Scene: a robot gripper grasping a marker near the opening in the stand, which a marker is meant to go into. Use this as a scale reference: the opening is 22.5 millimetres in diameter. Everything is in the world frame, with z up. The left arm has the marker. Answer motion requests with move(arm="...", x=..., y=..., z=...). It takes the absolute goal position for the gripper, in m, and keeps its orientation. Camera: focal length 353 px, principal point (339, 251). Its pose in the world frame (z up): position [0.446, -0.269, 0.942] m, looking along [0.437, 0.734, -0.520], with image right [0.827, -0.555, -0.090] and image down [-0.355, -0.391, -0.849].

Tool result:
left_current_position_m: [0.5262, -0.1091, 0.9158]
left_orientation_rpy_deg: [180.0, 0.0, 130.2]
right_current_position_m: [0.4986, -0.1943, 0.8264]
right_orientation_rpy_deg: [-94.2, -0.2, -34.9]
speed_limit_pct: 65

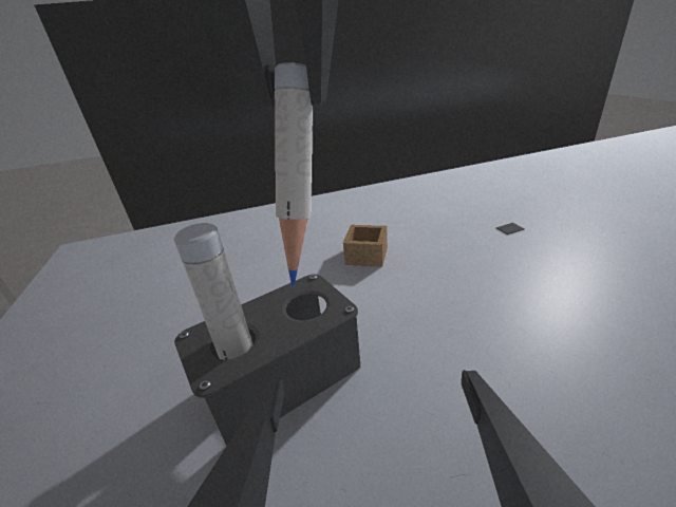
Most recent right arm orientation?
[-94.2, -0.2, -34.9]
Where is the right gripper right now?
[0.4986, -0.1943, 0.8264]
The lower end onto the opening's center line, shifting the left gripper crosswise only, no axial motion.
move(arm="left", x=0.5305, y=-0.1114, z=0.9158)
